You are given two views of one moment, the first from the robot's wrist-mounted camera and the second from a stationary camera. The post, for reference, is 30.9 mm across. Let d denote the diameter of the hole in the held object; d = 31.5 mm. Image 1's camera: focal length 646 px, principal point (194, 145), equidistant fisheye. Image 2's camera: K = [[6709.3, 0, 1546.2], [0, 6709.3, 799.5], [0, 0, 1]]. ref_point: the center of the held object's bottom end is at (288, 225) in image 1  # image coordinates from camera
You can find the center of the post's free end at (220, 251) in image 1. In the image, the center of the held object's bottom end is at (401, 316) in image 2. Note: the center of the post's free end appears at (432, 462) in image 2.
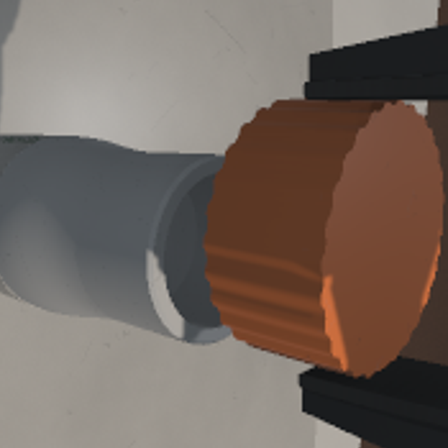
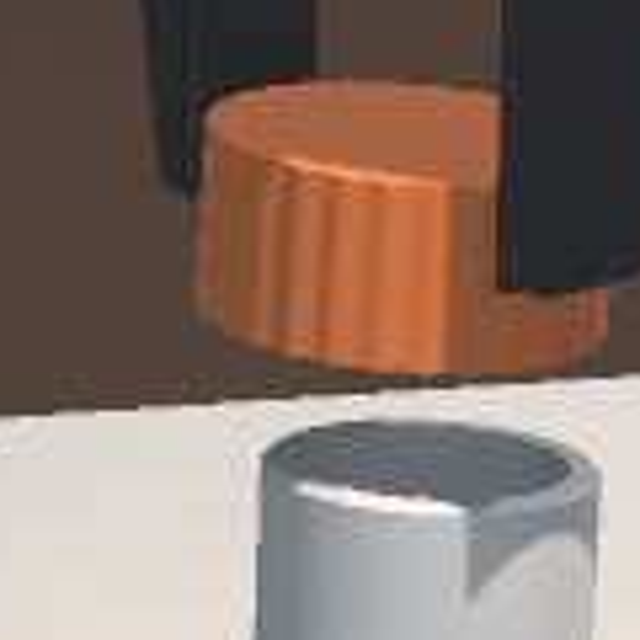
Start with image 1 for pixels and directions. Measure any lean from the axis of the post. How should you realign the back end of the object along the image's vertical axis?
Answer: Tilt it up

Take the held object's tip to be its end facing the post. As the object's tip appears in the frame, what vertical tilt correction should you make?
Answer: Tip tilted down

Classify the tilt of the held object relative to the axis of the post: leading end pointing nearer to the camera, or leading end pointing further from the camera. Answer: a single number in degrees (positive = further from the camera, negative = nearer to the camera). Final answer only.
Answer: -1
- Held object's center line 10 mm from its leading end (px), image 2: (408, 210)
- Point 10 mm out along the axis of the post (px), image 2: (436, 356)
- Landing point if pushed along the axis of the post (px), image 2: (395, 447)
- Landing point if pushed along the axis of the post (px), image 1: (223, 217)

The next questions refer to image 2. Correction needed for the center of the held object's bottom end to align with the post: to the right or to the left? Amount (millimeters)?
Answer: 3 mm right

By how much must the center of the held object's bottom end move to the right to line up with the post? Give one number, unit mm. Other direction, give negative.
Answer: 3

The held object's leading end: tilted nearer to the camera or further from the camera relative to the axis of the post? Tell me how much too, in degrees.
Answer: 1 deg further

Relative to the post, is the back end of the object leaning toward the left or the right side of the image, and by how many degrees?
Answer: Toward the right side, 2 degrees

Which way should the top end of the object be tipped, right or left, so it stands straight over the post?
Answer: It should be tipped left.
